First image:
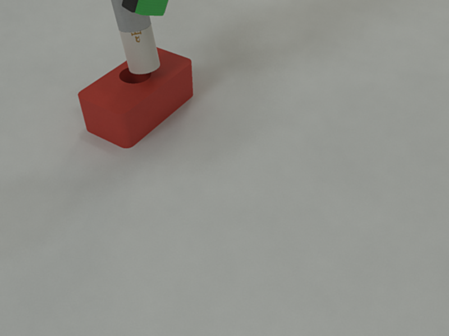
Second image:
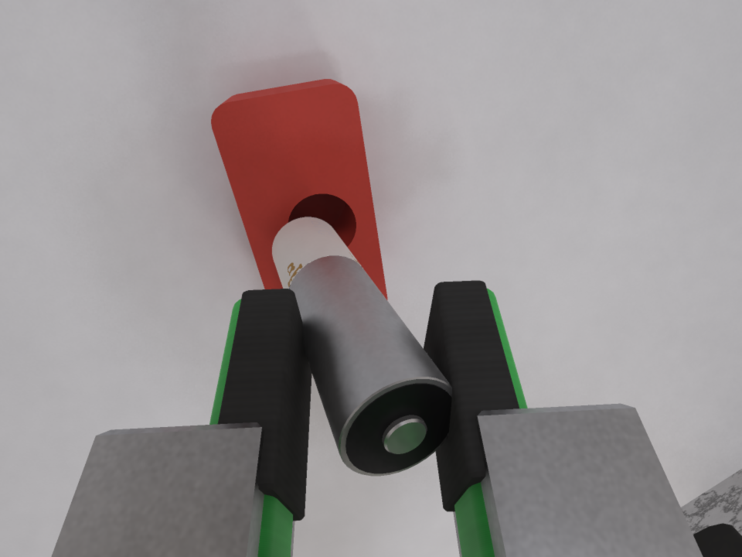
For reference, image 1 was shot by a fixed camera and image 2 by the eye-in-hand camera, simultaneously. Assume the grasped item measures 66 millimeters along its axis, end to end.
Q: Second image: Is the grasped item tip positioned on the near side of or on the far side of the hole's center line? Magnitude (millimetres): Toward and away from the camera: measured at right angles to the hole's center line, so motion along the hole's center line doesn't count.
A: Far side, 3.5 mm

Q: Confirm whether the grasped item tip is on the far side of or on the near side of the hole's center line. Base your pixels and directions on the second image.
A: Far side

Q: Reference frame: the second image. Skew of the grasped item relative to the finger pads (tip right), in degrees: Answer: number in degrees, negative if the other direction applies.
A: -18

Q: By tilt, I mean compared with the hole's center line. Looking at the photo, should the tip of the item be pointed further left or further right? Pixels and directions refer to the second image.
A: It should be pointed further right.

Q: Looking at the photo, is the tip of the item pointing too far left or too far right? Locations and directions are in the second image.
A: It's pointing too far left.

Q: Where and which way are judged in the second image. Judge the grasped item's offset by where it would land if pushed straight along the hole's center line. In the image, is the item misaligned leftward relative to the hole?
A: Yes
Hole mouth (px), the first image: (135, 74)
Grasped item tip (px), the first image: (144, 67)
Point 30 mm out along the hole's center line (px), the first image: (128, 28)
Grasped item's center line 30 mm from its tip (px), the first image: (132, 17)
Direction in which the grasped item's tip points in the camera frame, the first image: [0.11, 0.78, 0.61]
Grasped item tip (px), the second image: (306, 248)
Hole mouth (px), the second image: (322, 227)
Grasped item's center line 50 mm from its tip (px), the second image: (367, 363)
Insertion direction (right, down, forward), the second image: [-0.19, -0.47, 0.86]
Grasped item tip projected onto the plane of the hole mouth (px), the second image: (305, 241)
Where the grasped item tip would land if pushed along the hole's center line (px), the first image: (145, 75)

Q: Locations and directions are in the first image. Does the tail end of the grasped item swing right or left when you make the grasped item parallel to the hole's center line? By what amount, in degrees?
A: Right, 6°

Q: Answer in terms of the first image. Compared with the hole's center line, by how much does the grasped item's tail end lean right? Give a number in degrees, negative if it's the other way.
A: -6
